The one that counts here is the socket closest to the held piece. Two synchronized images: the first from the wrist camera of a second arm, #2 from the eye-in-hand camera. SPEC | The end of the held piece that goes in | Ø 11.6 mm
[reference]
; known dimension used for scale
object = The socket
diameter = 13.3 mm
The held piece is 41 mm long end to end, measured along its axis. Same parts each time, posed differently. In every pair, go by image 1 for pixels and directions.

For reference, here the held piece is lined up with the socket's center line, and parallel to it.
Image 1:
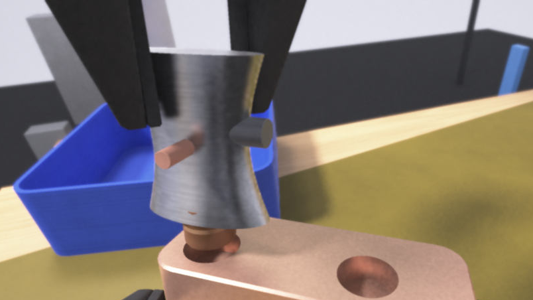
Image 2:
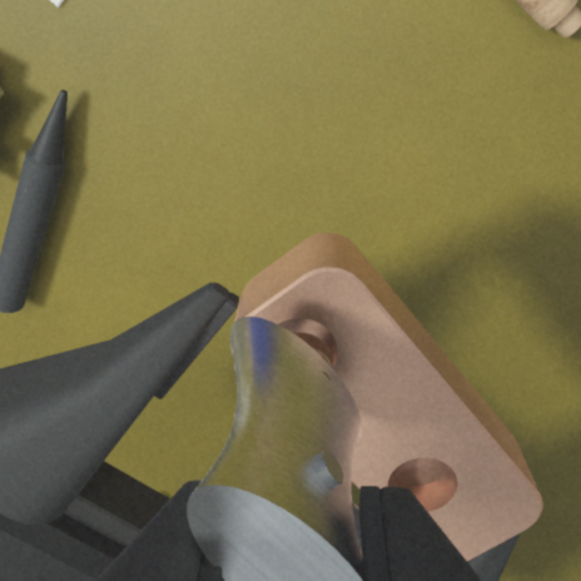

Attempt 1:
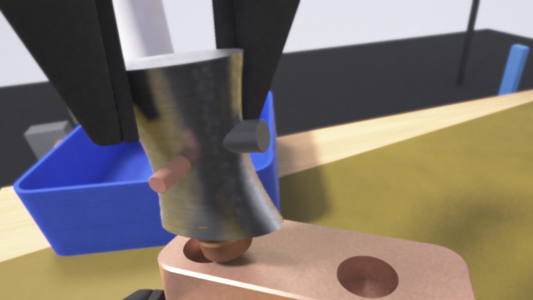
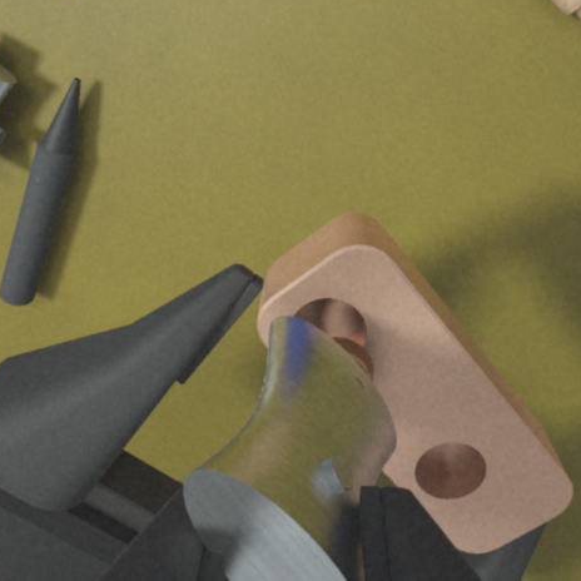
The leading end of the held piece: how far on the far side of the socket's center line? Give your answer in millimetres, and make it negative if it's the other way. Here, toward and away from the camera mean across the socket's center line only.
-4.0
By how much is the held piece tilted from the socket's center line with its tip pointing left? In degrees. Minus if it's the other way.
-11
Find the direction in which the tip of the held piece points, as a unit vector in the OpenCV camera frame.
[0.14, 0.86, 0.49]
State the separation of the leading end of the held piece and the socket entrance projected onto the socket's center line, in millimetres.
2.3 mm
